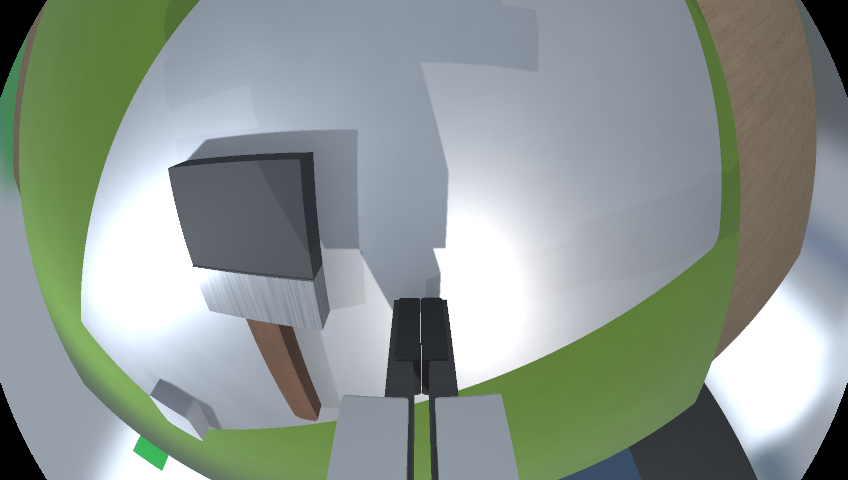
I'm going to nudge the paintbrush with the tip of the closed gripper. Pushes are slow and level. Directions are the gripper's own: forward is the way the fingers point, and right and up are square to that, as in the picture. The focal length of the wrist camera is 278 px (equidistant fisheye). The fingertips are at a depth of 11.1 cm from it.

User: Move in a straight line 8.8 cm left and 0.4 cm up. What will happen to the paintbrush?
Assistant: It slides along with almost no turn.

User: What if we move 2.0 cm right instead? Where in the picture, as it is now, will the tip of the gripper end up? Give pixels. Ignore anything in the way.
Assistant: [468, 317]

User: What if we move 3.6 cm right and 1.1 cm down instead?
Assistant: [502, 332]
